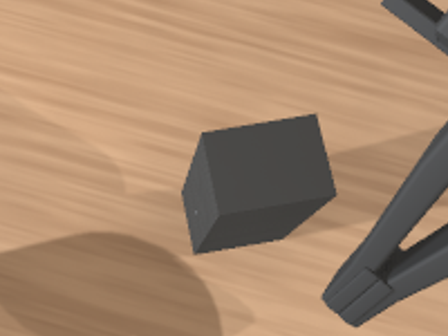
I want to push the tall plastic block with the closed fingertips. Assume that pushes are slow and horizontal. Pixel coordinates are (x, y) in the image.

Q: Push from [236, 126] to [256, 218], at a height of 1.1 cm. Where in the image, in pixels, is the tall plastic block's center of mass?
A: [247, 193]

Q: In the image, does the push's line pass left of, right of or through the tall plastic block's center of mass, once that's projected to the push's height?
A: Right of it

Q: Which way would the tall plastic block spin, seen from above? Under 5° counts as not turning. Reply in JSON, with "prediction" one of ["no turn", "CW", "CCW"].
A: {"prediction": "CW"}
